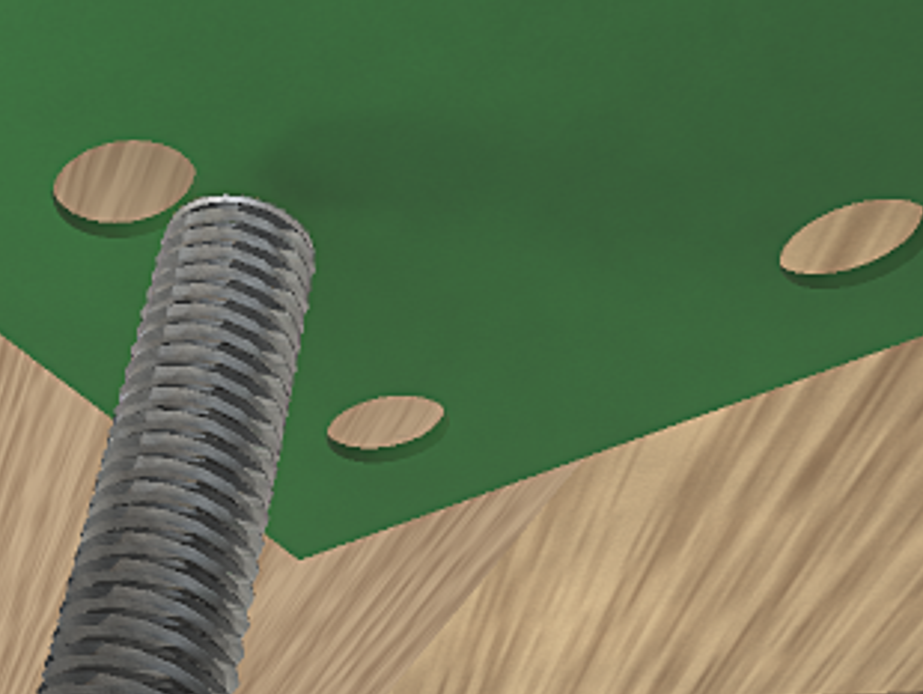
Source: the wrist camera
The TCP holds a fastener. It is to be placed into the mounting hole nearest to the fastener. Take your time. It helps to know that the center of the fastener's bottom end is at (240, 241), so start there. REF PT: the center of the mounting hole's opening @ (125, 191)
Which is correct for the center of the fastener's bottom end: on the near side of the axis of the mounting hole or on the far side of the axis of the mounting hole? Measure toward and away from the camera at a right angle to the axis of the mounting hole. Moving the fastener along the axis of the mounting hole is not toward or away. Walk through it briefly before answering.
Tip at (240, 241), mounting hole at (125, 191)
Gap along the axis ≈ 12.9 mm
Pushed straight in, it lands at (220, 153)
Its miss has a component of 20.3 px to the near side
Scale that way ≈ 5.88 px/mm
Offset = 20.3 / 5.88 = 3.5 mm
Answer: near side
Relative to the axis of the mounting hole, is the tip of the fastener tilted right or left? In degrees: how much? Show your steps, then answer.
Tip at (240, 241)
30 mm back along its center line: (186, 478)
If it were straight, that would be at (298, 494)
The difference has a component of 107.7 px left
At about 11.13 px/mm, that's 107.7 / 11.13 = 9.7 mm
Its rear end leans asin(9.7 / 30) = 19° that way, so its tip points right
Answer: right, 19°
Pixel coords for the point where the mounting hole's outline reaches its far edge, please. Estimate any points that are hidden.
(135, 236)
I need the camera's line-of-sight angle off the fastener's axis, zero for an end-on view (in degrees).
48°
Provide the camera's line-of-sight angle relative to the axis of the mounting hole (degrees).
49°
